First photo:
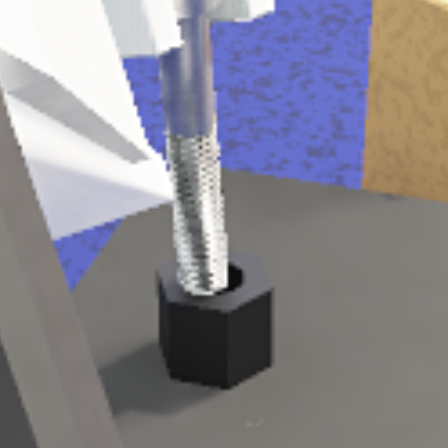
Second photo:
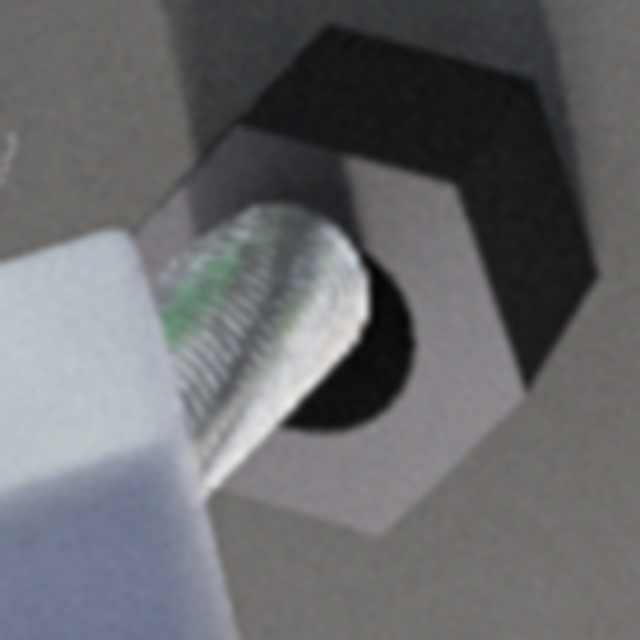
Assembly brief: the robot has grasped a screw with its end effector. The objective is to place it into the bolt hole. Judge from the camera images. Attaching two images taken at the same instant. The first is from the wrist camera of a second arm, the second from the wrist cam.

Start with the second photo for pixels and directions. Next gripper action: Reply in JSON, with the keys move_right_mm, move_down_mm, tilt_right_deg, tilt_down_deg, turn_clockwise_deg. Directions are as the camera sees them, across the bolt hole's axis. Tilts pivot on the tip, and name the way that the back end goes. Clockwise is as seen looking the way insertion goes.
{"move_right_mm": 0.8, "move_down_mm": 1.7, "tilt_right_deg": 1, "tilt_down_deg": 4, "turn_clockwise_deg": 0}
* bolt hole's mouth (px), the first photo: [214, 277]
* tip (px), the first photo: [204, 281]
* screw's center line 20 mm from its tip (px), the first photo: [191, 135]
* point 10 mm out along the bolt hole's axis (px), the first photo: [213, 205]
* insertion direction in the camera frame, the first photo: [0.01, 0.76, 0.65]
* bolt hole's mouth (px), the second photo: [309, 332]
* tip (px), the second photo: [284, 285]
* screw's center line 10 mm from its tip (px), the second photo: [192, 372]
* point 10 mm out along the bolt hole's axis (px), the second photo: [226, 443]
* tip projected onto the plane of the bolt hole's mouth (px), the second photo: [287, 282]
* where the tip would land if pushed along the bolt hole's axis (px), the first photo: [204, 284]

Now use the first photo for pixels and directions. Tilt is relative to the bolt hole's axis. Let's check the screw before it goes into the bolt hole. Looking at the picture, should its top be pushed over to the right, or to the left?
Right

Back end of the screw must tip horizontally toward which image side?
Right

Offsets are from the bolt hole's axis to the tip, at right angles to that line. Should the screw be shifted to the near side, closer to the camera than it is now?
No

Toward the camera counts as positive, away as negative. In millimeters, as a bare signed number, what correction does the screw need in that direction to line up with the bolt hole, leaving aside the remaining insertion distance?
-1.4
